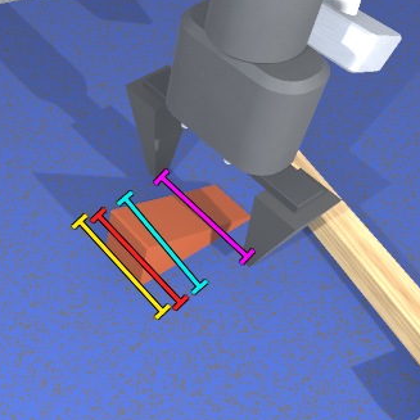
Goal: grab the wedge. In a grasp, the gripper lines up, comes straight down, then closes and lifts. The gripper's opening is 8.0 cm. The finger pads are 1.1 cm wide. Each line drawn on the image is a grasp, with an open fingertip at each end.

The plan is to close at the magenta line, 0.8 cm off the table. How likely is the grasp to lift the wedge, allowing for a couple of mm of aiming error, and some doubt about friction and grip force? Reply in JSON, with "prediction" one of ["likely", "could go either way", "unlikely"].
{"prediction": "likely"}
